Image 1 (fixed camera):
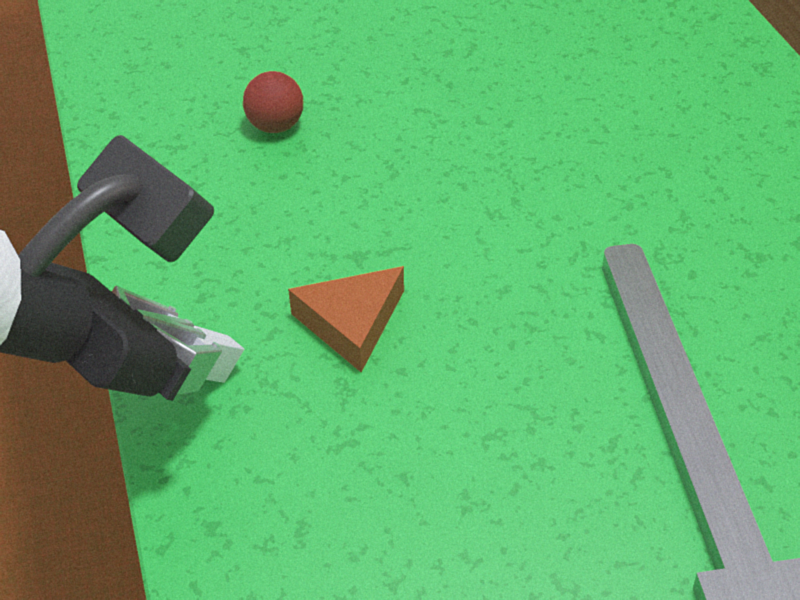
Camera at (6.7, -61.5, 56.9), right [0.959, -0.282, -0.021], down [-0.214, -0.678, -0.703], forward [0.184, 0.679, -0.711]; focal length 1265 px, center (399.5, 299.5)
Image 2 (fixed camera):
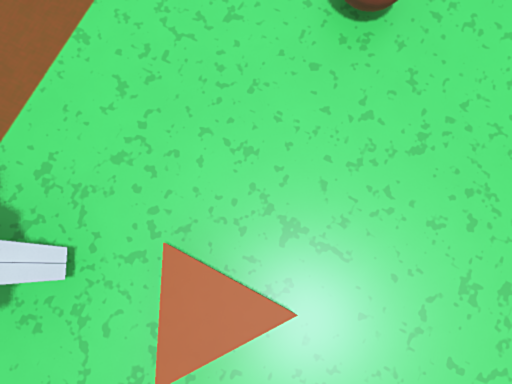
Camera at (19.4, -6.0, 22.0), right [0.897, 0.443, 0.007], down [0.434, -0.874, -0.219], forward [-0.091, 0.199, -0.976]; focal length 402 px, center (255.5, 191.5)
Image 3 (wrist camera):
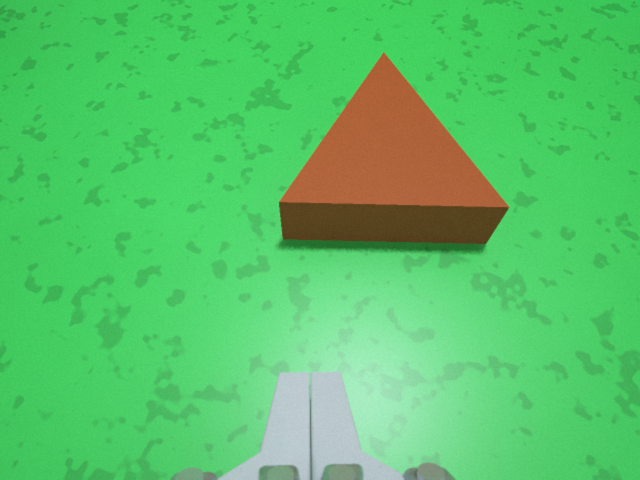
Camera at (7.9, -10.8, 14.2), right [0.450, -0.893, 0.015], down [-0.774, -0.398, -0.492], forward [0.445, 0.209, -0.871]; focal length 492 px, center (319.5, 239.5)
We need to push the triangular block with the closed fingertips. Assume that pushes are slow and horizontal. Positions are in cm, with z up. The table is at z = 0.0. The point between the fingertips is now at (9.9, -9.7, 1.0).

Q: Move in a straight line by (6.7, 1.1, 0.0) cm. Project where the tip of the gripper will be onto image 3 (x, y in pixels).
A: (375, 204)

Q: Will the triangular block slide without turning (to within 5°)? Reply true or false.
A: true

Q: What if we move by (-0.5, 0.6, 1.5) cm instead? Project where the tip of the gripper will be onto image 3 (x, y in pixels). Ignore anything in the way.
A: (275, 409)

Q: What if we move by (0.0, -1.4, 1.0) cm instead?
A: (364, 435)
